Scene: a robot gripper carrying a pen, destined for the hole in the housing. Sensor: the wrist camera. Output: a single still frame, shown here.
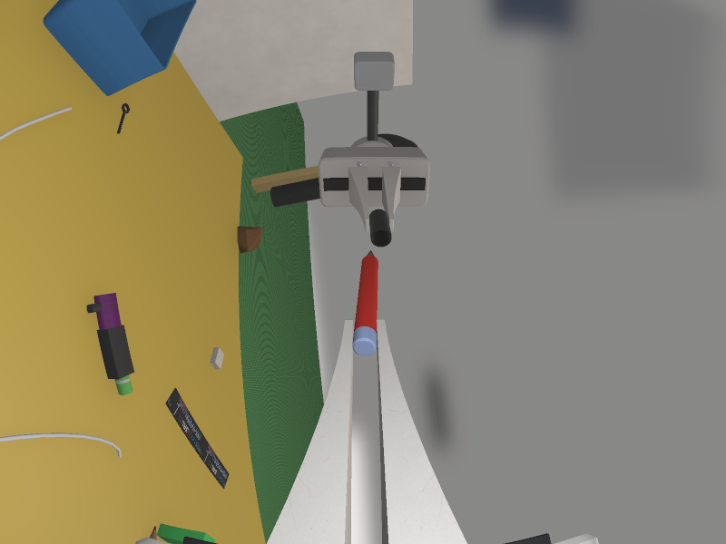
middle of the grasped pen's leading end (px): [370, 250]
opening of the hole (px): [381, 238]
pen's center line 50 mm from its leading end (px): [368, 287]
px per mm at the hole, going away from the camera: 1.2
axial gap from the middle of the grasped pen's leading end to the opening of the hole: 20.1 mm
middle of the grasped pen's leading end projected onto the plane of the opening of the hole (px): [369, 237]
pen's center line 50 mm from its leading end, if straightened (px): [373, 293]
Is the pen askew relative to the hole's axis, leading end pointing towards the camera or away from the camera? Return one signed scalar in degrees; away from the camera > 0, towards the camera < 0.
+5
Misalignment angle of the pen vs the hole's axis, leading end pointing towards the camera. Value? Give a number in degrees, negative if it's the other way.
-5
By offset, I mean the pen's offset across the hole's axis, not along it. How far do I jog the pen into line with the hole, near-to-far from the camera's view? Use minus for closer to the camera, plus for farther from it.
+1.3 mm
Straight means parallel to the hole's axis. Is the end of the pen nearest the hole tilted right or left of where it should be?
right
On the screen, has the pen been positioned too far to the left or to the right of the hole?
It has been positioned too far to the left.
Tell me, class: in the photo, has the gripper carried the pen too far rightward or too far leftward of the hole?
It has carried it too far leftward.
